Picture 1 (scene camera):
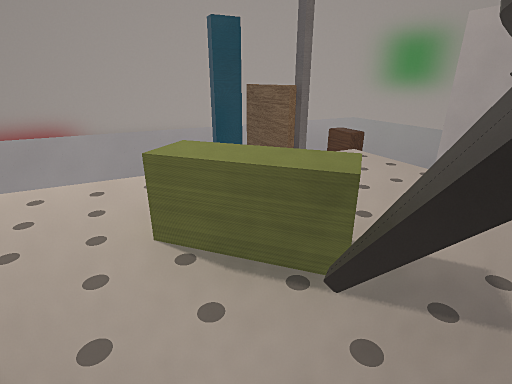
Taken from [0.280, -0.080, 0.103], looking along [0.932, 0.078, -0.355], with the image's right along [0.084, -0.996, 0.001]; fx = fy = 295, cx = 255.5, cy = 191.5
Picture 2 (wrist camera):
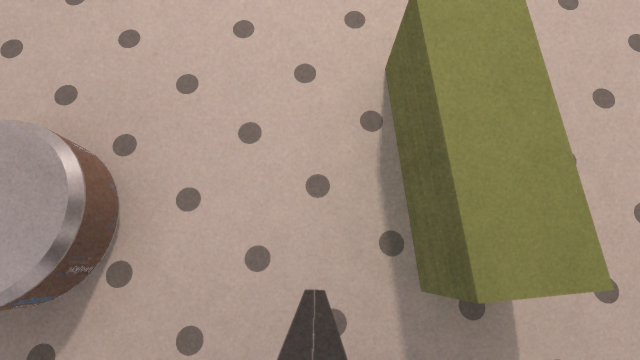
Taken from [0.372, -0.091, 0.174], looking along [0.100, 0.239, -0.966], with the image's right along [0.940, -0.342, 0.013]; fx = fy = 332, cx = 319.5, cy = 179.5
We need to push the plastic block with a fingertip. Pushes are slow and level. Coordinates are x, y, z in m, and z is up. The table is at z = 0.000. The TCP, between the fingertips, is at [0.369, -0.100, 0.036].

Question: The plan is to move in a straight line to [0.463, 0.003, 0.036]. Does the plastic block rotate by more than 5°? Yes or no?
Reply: Yes

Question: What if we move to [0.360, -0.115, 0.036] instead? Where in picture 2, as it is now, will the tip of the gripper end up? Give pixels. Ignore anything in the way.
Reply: [306, 343]

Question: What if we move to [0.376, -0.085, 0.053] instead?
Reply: [319, 250]

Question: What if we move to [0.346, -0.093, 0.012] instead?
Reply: [263, 294]

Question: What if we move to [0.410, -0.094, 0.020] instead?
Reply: [395, 248]

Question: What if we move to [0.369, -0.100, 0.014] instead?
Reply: [314, 290]

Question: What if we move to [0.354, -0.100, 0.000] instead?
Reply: [287, 299]

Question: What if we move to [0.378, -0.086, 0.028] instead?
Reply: [324, 252]
